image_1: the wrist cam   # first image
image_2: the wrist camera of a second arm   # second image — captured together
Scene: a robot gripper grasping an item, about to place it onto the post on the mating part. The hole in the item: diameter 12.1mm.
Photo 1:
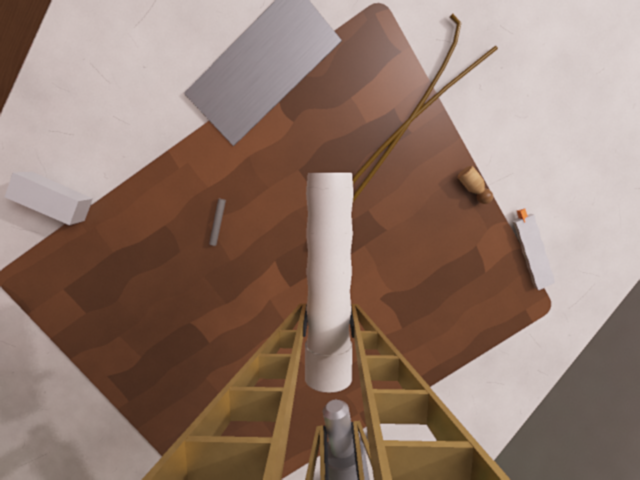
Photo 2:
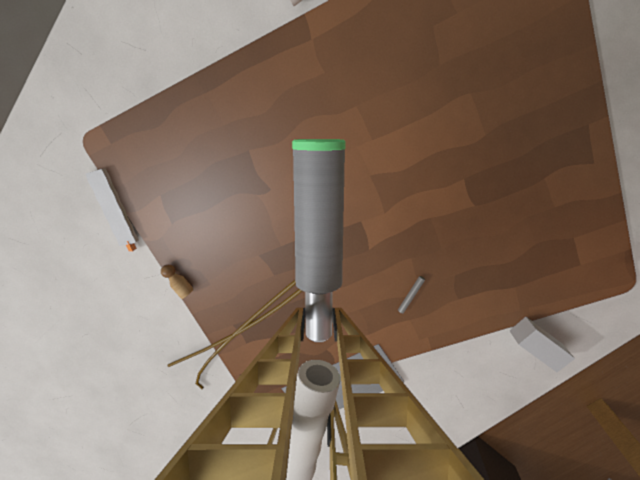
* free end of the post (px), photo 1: (334, 406)
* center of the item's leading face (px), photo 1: (328, 379)
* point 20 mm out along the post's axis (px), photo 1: (327, 366)
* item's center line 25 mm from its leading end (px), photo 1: (328, 320)
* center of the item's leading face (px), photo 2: (319, 374)
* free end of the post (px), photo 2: (319, 337)
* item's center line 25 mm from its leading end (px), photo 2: (310, 415)
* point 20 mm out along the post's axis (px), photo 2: (319, 376)
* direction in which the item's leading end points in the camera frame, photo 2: [0.17, -0.90, -0.41]
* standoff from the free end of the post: 0.017 m
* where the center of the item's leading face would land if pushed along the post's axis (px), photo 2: (319, 341)
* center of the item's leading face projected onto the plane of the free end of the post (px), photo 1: (334, 411)
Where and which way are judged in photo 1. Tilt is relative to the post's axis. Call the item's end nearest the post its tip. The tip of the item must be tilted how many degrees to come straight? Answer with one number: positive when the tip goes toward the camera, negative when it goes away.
-6.2°
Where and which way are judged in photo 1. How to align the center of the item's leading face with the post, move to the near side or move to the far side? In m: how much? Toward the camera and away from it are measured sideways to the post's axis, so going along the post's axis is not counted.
0.003 m to the far side
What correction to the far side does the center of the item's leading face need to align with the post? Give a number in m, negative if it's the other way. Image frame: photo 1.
0.003
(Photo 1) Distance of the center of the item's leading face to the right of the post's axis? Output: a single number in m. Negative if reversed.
-0.001
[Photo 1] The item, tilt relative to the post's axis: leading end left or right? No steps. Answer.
left
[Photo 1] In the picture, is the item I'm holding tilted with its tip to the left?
Yes
